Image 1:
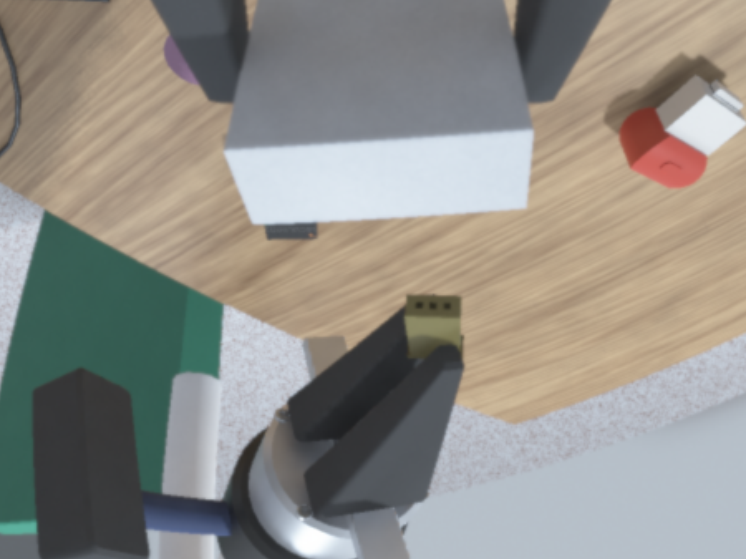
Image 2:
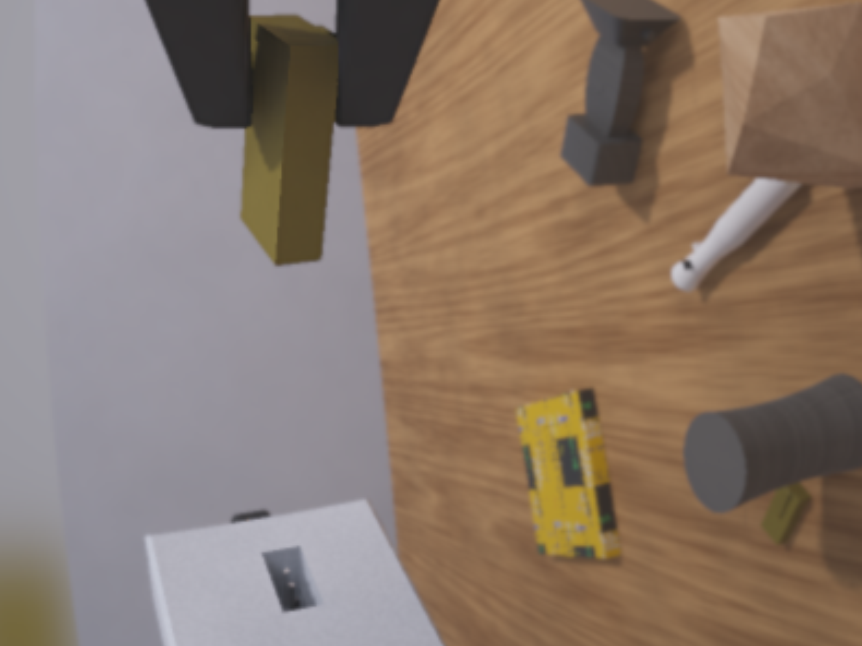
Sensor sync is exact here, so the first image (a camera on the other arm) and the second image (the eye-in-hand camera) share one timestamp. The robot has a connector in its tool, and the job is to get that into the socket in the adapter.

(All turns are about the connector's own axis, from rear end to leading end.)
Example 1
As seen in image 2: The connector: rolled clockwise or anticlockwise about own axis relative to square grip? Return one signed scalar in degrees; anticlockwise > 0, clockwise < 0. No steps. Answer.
21
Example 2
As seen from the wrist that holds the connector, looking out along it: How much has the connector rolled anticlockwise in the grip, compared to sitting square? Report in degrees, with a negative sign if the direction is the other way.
21
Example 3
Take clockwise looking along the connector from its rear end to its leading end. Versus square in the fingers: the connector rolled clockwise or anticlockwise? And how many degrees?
anticlockwise, 21°
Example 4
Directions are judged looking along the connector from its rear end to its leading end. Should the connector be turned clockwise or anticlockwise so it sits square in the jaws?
clockwise
